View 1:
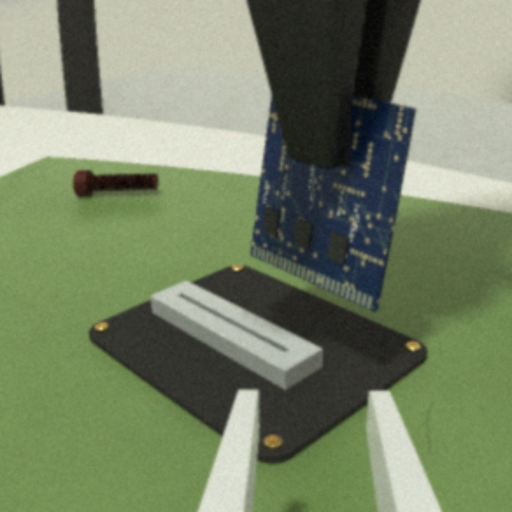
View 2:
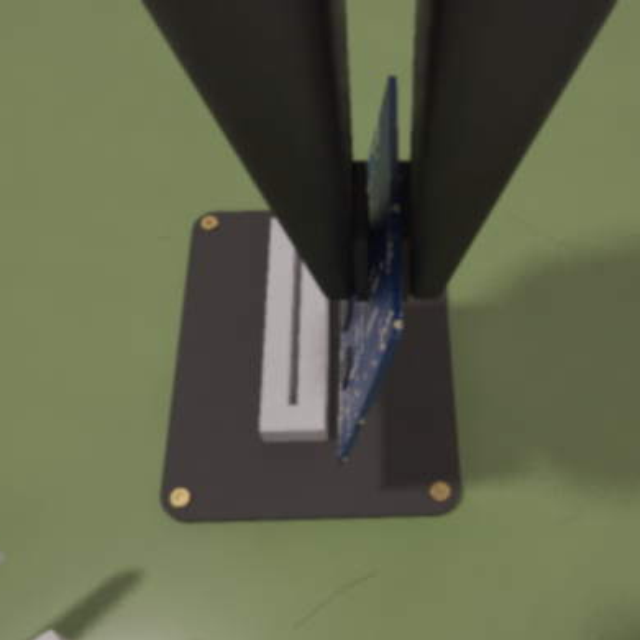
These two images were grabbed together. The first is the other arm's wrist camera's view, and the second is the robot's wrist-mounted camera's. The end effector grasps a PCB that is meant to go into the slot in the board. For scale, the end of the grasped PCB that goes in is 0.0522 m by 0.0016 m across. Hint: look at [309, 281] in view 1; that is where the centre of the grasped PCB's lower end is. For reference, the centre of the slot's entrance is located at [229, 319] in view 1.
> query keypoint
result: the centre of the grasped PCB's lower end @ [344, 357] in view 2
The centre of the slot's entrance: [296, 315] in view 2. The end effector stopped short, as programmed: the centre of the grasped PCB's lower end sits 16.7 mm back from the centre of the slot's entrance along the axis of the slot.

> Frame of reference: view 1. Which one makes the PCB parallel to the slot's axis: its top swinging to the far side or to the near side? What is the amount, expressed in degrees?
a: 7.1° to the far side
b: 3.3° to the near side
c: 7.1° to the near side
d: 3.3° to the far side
c
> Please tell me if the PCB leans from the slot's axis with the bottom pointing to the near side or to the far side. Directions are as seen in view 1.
near side
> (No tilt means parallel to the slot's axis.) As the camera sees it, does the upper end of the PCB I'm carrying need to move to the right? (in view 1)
No
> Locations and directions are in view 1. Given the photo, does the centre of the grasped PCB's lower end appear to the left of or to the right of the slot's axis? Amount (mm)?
right, 25.4 mm
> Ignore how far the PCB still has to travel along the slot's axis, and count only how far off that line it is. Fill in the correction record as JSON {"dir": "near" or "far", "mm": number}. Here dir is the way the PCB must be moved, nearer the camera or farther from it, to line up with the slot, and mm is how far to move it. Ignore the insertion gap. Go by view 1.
{"dir": "far", "mm": 6.8}
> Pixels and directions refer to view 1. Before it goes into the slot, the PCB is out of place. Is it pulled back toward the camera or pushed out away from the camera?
Pulled back
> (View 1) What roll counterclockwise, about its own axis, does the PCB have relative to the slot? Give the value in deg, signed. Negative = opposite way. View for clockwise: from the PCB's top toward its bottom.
-1.1
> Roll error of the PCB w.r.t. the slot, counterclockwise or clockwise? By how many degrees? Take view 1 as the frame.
clockwise, 1.1°
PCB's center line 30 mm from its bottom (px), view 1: [324, 185]
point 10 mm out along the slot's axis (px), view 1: [227, 292]
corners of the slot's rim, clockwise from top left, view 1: [177, 294], [182, 292], [289, 348], [284, 351]
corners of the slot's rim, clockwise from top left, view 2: [294, 236], [302, 236], [297, 404], [288, 404]
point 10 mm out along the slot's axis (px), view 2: [291, 294]
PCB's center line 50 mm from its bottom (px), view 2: [385, 220]
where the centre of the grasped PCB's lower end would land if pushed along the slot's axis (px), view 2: [347, 389]
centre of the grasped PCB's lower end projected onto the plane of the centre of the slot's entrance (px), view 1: [308, 328]
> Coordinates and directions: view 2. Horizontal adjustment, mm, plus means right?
-9.9 mm
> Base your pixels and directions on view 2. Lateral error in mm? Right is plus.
9.9 mm
